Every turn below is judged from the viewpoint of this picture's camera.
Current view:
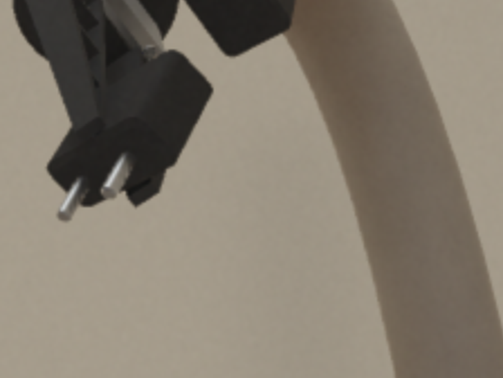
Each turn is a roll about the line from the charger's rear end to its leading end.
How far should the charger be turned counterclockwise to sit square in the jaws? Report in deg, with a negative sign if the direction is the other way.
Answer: -8

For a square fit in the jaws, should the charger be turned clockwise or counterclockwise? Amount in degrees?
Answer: clockwise, 8 degrees
